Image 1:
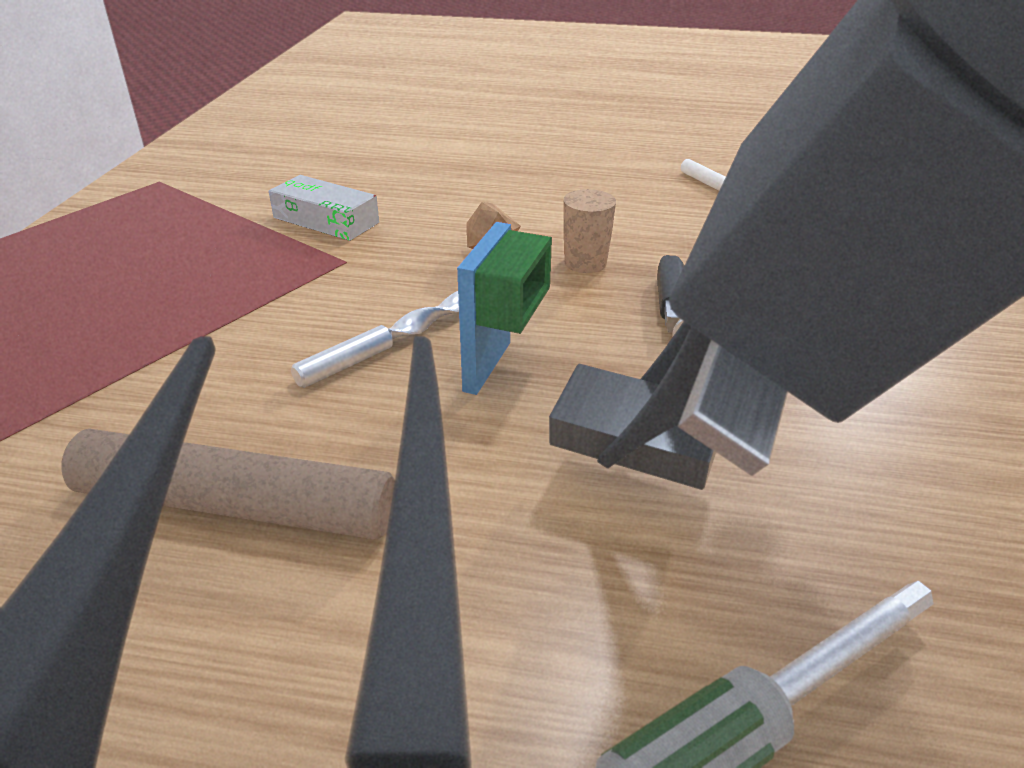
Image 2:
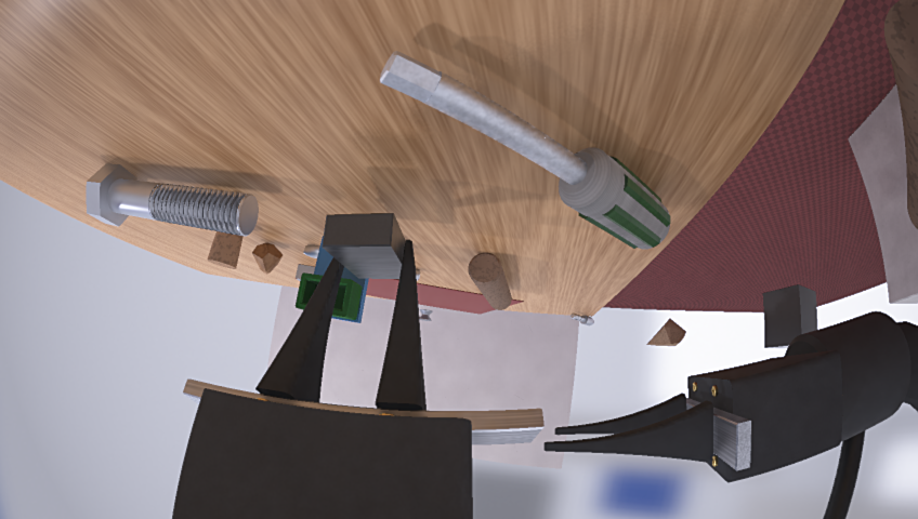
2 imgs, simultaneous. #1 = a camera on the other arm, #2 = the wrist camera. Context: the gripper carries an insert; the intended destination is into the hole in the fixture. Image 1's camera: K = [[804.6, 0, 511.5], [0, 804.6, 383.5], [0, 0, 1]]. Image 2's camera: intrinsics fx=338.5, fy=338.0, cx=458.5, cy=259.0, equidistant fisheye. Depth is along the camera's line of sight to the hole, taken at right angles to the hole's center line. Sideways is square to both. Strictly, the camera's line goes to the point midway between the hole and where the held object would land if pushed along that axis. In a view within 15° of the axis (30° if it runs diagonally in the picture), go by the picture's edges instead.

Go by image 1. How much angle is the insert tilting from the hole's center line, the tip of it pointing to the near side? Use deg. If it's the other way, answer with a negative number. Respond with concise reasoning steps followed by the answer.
If it were straight, the insert would be seen about 78° from end-on
It's seen about 76° from end-on
Its back end leans 78 - 76 = 2° to the near side, so its tip points to the far side
So: -2
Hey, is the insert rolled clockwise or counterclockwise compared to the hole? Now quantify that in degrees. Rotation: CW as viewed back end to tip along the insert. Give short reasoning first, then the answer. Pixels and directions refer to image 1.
Across its tip, its midline runs from [548, 429] to [576, 378]
Matched to the hole, that would run from [548, 425] to [576, 381]
So it's rolled about 7° counterclockwise
So: 7° counterclockwise
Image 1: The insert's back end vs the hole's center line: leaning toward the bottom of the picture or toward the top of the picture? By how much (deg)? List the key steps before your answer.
Tip at [563, 403]
30 mm back along its center line: [660, 430]
If it were straight, that would be at [662, 425]
The difference has a component of 4.8 px toward the bottom of the picture
At about 3.45 px/mm, that's 4.8 / 3.45 = 1.4 mm
Its back end leans asin(1.4 / 30) = 3° that way, so its tip points toward the top of the picture
So: 3° down
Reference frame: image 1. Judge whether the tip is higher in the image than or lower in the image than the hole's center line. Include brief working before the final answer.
Tip at [563, 403], hole at [536, 284]
Gap along the axis ≈ 22.3 mm
Pushed straight in, it lands at [493, 387]
Its miss has a component of 109.5 px toward the bottom of the picture
Scale that way ≈ 3.12 px/mm
Offset = 109.5 / 3.12 = 35.1 mm
So: lower
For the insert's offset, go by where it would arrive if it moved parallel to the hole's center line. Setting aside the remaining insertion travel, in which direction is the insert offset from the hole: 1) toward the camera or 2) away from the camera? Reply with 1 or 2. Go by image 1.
1
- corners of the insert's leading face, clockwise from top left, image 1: [576, 365], [576, 390], [548, 442], [548, 416]
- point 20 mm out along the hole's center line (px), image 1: [594, 295]
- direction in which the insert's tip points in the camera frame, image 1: [-0.92, -0.25, 0.31]
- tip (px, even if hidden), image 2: [385, 266]
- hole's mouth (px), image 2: [322, 294]
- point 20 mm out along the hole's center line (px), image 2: [305, 286]
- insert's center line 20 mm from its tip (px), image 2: [375, 253]
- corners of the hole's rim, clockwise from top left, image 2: [306, 279], [345, 285], [341, 309], [301, 302]
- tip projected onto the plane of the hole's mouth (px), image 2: [396, 277]
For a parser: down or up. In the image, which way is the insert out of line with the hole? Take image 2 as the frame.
up
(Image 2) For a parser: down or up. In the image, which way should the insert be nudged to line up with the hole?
down
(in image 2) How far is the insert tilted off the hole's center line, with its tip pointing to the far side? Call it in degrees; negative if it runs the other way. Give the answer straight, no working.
3
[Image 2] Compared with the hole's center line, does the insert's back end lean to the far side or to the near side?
near side
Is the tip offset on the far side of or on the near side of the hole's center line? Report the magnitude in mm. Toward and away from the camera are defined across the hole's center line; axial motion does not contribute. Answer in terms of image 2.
32.5 mm to the near side
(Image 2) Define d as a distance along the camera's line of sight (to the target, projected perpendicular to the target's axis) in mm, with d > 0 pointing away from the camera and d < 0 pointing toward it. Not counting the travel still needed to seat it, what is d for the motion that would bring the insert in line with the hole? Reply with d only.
32.5
